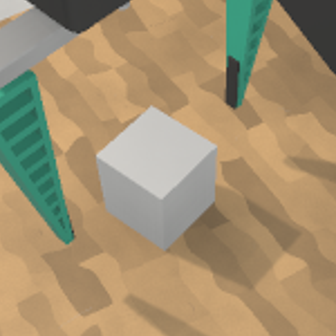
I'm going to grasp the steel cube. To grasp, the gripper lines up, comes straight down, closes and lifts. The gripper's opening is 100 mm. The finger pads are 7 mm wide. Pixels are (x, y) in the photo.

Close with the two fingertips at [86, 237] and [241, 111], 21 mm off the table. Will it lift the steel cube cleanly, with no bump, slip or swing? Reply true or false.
true
